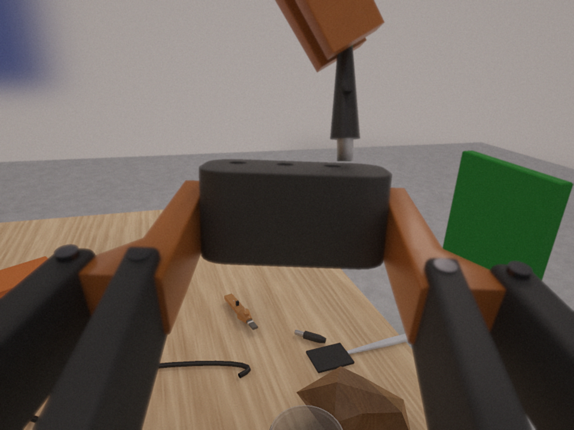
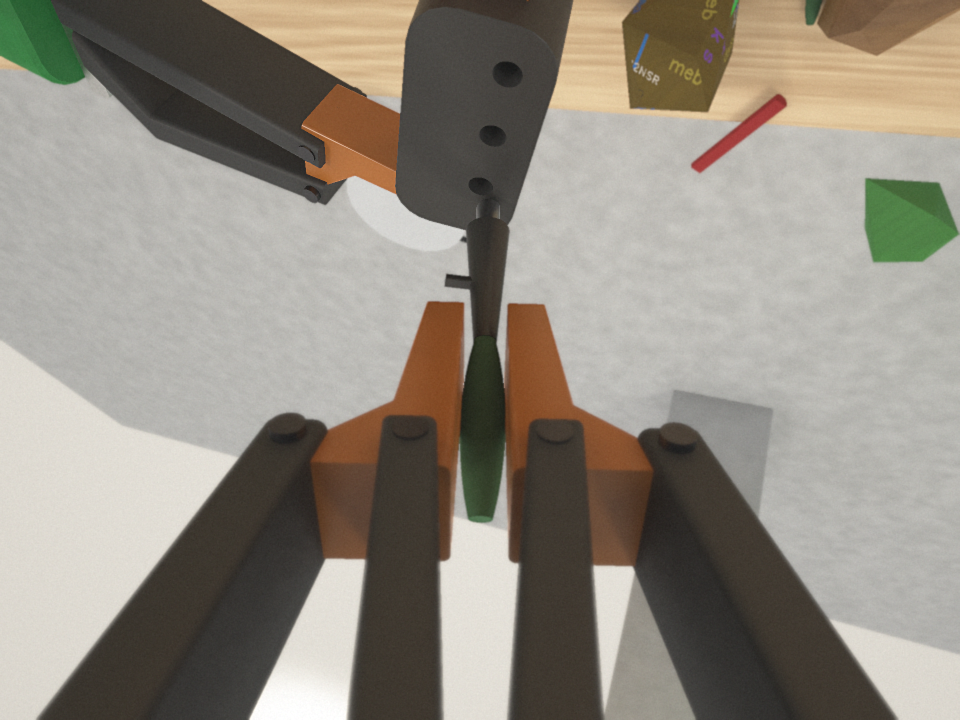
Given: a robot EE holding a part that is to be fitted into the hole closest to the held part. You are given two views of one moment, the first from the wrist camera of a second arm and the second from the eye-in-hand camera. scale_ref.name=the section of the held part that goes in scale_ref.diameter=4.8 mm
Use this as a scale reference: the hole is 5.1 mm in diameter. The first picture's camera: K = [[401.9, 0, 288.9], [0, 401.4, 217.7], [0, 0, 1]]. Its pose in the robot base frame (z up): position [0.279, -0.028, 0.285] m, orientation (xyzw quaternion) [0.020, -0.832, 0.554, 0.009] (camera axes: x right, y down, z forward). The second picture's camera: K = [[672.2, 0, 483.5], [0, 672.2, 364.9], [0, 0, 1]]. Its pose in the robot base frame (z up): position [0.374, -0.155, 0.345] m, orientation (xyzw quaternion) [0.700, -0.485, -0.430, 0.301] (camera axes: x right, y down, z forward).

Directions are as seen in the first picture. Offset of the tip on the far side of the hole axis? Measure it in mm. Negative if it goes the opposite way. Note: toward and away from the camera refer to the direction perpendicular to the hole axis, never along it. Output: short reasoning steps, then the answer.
The first picture: tip at (344, 161), hole at (332, 166)
The second picture: tip at (488, 206), hole at (480, 186)
Let g be the gap along the axis, d the offset away from the first picture's camera, and s the offset to the right in the first picture
s ≈ 3.6 mm
In the first picture it looks 1.7 mm out along the axis: 0.99 g + 0.14 d = 1.7
In the second picture it looks 2.6 mm across the axis (right is positive): 1.0 d - 0.1 s = 2.6
Solving: g = 1.3 mm, d = 3.0 mm
Answer: 3.0

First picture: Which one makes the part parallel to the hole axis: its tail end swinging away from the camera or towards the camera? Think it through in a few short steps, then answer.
If it were straight, the part would be seen about 83° from end-on
It's seen about 92° from end-on
Its tail end leans 92 - 83 = 9° away from the camera, so its tip points towards the camera
Answer: towards

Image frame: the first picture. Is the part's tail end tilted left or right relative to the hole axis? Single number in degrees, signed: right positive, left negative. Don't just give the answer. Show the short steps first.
Tip at (344, 161)
20 mm back along its center line: (345, 92)
If it were straight, that would be at (349, 90)
The difference has a component of 4.5 px left
At about 3.49 px/mm, that's 4.5 / 3.49 = 1.3 mm
Its tail end leans asin(1.3 / 20) = 4° that way, so its tip points right
Answer: -4
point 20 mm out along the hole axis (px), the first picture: (336, 94)
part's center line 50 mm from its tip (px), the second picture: (482, 430)
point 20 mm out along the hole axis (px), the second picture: (460, 266)
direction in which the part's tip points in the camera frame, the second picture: [0.02, -0.88, 0.48]
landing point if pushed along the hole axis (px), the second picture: (489, 201)
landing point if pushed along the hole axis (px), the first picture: (344, 165)

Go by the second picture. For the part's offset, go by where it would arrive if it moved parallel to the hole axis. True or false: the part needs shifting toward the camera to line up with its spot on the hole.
True

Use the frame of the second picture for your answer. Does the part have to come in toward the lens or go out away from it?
in
